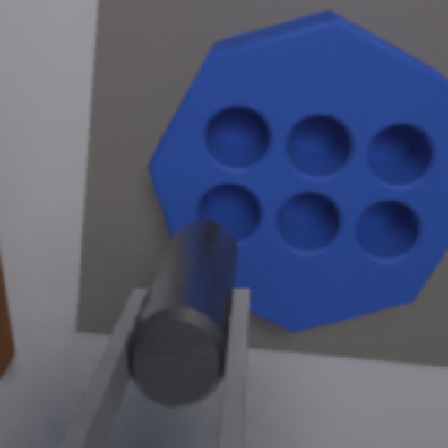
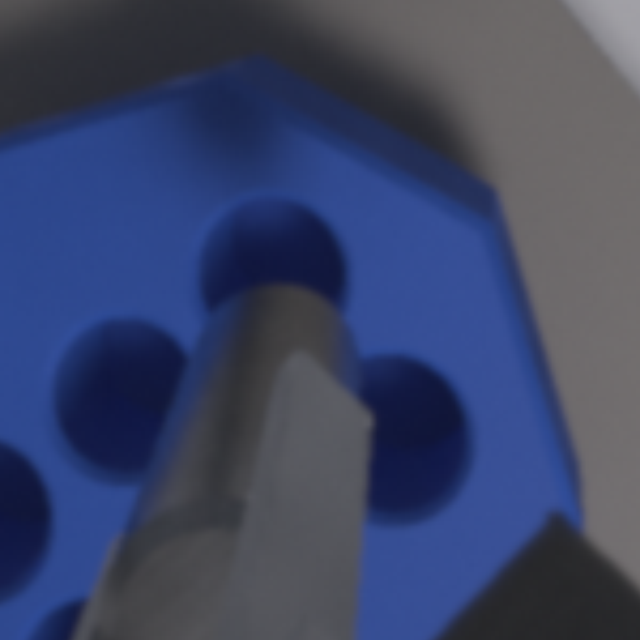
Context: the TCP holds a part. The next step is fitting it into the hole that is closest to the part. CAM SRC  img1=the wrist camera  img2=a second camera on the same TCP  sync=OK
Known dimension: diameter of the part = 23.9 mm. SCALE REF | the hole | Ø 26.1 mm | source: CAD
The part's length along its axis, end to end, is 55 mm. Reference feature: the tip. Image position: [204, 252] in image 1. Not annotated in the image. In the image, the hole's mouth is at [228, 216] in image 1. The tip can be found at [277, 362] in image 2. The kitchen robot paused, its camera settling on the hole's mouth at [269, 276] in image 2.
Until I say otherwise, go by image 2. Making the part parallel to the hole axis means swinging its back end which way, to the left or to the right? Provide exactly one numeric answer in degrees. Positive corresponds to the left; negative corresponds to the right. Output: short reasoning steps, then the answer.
Tip at [277, 362]
50 mm back along its center line: [224, 594]
If it were straight, that would be at [172, 544]
The difference has a component of 51.2 px to the right
At about 9.62 px/mm, that's 51.2 / 9.62 = 5.3 mm
Its back end leans asin(5.3 / 50) = 6° that way, so its tip points to the left
=> 6
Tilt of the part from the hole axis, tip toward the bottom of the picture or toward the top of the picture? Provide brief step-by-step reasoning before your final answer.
Tip at [277, 362]
50 mm back along its center line: [224, 594]
If it were straight, that would be at [172, 544]
The difference has a component of 50.4 px toward the bottom of the picture
At about 10.36 px/mm, that's 50.4 / 10.36 = 4.9 mm
Its back end leans asin(4.9 / 50) = 6° that way, so its tip points toward the top of the picture
=> Up
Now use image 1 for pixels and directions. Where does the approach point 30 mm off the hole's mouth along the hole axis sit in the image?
[223, 261]
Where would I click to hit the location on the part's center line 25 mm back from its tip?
[194, 292]
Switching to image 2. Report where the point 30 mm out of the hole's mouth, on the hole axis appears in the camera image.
[224, 337]
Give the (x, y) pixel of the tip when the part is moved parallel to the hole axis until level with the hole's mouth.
[323, 283]
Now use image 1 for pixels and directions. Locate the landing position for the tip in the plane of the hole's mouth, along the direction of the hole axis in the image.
[214, 199]
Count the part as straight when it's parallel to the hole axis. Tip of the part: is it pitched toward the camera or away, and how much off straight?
Away, 8°
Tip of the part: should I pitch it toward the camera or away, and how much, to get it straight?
Toward, 8°
